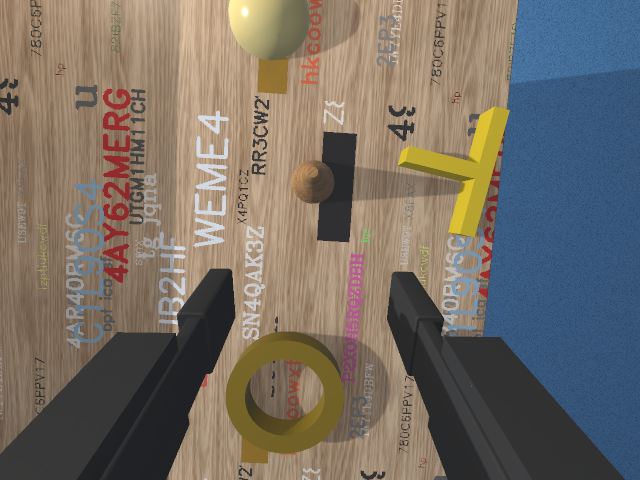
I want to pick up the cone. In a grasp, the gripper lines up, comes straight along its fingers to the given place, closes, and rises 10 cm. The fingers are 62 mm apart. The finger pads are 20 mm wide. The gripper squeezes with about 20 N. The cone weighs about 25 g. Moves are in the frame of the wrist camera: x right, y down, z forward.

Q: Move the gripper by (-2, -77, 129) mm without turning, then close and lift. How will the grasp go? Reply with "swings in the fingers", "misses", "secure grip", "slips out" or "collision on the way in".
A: secure grip

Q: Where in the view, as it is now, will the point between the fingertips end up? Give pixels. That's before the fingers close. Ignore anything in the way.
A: (312, 171)

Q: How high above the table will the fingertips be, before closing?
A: 53 mm

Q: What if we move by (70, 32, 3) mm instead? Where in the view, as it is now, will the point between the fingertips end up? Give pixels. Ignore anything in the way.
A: (482, 371)

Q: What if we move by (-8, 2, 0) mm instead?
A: (292, 299)

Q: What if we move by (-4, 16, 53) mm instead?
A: (306, 307)

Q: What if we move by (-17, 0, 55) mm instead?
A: (285, 278)

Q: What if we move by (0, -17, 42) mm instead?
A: (314, 250)

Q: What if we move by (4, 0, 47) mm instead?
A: (322, 280)

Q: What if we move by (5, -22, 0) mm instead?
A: (324, 240)

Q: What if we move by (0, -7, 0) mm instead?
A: (312, 277)
